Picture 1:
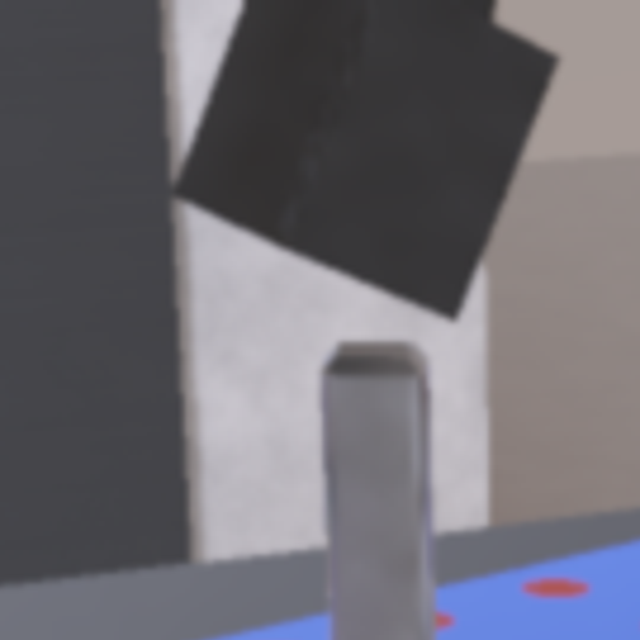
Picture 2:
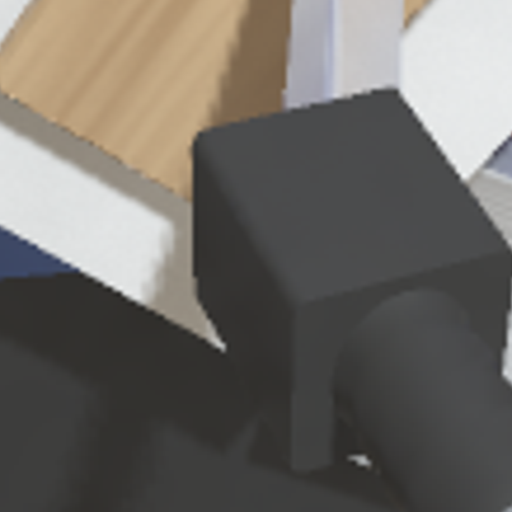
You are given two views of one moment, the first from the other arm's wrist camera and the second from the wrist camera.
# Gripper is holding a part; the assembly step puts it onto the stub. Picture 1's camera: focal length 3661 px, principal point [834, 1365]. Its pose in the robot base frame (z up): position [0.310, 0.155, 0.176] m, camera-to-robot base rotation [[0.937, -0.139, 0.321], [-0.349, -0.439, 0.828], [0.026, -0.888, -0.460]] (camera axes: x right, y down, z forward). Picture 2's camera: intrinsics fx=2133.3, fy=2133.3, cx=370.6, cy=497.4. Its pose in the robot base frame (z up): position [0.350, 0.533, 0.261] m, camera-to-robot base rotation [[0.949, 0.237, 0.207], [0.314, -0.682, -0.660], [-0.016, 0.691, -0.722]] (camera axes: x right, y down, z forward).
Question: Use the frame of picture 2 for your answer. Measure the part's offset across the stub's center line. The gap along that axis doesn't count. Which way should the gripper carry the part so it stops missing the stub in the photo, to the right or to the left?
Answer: It should carry it to the right.
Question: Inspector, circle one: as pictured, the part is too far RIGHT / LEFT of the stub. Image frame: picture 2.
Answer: Left
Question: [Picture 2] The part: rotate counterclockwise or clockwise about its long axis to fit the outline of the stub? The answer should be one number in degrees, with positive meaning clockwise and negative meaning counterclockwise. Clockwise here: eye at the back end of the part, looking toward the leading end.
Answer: 34
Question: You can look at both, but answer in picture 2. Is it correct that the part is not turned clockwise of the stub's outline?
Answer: Yes
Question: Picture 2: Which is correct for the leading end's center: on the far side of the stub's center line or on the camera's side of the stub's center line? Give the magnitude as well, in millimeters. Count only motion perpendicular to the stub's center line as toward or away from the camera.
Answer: camera's side, 2.5 mm
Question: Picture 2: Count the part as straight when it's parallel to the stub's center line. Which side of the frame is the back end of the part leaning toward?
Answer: Right
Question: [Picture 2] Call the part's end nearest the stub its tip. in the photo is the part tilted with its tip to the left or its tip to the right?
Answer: left
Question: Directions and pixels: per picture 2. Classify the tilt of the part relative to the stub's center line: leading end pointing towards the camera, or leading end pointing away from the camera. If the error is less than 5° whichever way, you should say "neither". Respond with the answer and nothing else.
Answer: neither
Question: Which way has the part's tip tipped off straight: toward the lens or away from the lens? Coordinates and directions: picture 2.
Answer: Toward the lens, by 3°.
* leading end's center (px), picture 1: [314, 259]
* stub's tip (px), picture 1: [374, 348]
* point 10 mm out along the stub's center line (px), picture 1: [370, 214]
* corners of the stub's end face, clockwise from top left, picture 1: [340, 340], [413, 341], [408, 357], [335, 355]
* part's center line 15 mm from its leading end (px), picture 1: [386, 68]
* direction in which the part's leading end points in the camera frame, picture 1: [-0.40, 0.89, 0.24]
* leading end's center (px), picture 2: [294, 193]
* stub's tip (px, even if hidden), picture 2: [339, 175]
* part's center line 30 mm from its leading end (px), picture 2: [454, 447]
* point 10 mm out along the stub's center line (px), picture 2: [336, 248]
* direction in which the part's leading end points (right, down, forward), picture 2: [-0.40, -0.69, 0.60]
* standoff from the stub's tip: 6.5 mm
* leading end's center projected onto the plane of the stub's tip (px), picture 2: [297, 147]
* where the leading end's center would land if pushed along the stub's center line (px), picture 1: [317, 347]
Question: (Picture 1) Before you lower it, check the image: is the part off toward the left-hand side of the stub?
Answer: Yes
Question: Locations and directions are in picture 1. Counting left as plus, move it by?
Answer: -4.3 mm
